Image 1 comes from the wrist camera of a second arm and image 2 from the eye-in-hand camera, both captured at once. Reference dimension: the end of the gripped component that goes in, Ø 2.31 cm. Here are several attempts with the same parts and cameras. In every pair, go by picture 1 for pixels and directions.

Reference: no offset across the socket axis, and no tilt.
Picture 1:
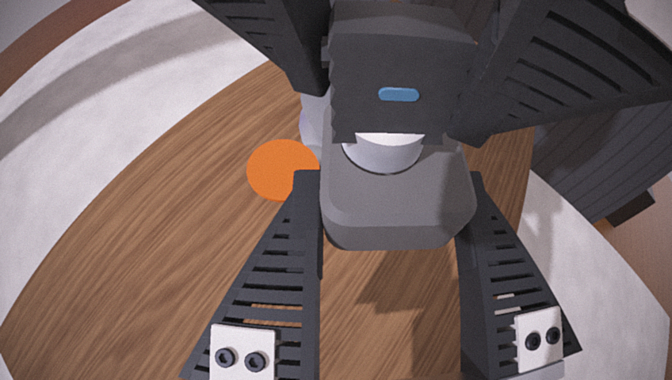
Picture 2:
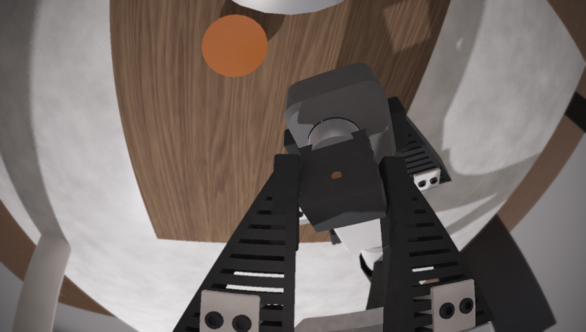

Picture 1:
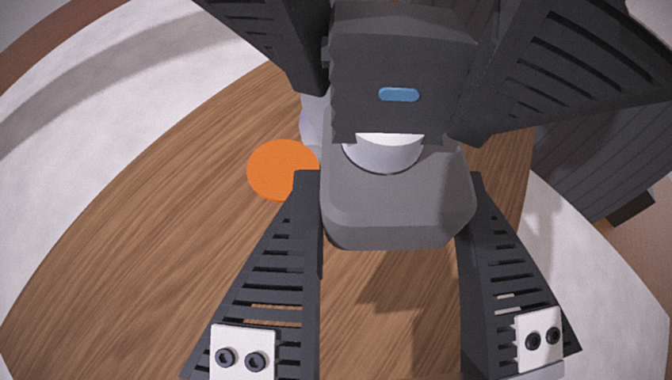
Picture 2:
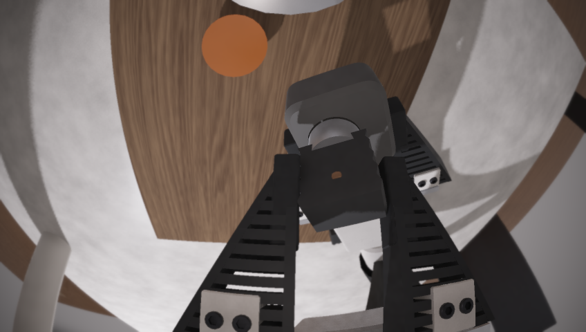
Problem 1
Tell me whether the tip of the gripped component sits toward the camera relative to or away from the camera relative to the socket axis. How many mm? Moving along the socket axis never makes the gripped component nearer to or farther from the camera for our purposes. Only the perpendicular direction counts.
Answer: 0 mm
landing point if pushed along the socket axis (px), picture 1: (381,141)
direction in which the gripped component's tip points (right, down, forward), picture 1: [0.01, 0.49, 0.87]
